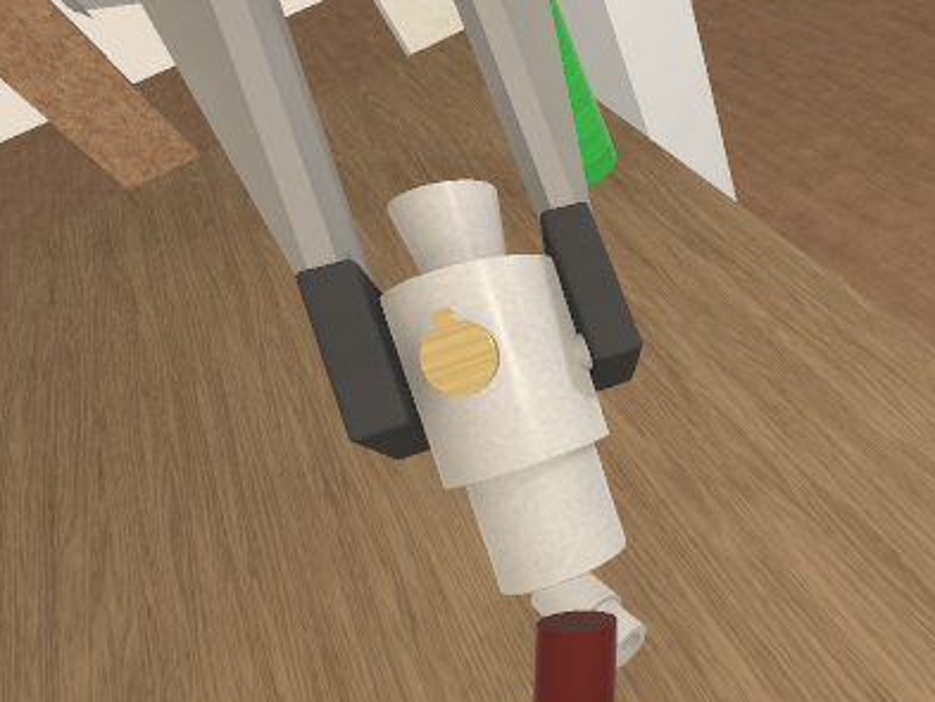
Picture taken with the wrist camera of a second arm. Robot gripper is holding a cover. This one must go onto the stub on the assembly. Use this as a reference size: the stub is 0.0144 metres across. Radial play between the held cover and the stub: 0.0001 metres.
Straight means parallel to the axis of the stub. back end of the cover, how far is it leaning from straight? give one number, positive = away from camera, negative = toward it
-3°

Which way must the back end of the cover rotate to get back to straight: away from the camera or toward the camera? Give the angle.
Away from the camera, 3°

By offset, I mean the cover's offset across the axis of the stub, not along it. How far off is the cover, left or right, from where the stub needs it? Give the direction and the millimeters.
2.4 mm left

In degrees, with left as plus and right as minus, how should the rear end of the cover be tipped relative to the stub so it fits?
-19°
